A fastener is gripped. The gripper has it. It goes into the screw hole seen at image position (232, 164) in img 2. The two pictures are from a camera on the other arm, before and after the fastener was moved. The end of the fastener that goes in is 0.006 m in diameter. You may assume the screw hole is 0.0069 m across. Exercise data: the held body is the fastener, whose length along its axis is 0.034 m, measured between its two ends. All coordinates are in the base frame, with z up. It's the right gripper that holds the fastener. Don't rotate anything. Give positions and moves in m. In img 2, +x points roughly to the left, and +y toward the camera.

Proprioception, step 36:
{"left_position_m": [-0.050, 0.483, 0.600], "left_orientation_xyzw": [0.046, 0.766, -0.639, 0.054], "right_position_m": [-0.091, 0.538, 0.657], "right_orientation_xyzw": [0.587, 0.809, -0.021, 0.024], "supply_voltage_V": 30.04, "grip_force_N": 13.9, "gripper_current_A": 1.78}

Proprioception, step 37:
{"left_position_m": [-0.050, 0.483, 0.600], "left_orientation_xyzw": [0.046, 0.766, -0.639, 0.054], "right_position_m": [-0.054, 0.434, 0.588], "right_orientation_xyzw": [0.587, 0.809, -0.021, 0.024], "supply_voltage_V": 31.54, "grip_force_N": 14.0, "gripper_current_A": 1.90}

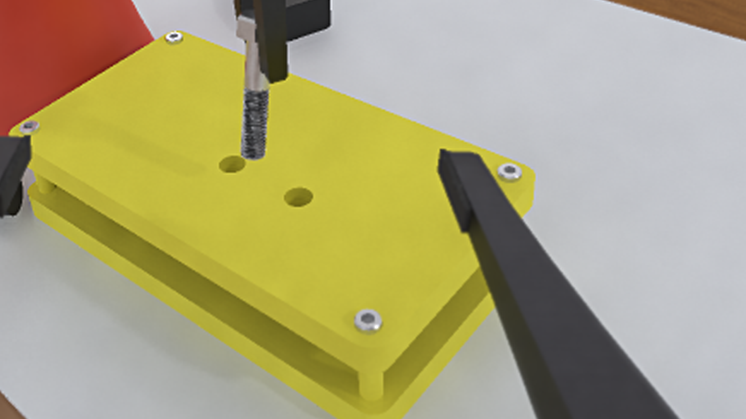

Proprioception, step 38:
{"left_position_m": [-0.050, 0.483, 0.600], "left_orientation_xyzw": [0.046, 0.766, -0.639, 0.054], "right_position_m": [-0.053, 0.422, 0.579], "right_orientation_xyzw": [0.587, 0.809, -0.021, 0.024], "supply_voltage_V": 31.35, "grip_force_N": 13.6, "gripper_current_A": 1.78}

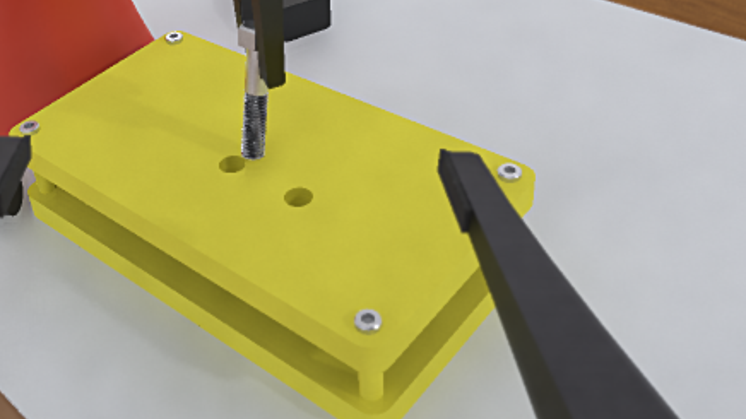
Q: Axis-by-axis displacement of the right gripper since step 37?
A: [0.001, -0.012, -0.009]
